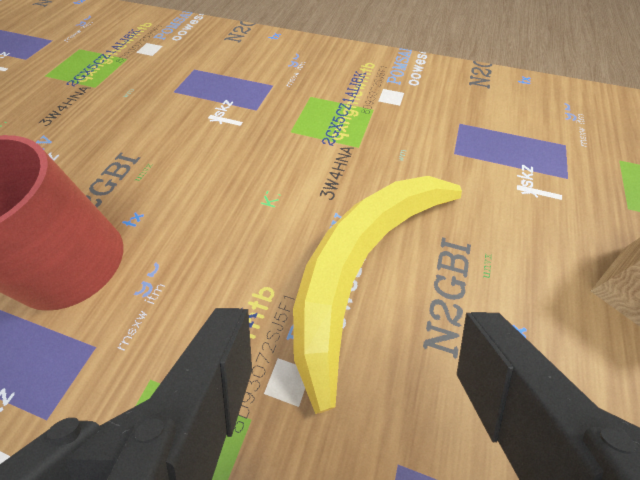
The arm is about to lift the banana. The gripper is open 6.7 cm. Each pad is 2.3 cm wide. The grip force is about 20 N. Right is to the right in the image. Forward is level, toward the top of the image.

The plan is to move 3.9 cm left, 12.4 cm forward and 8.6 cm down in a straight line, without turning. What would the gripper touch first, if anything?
The banana
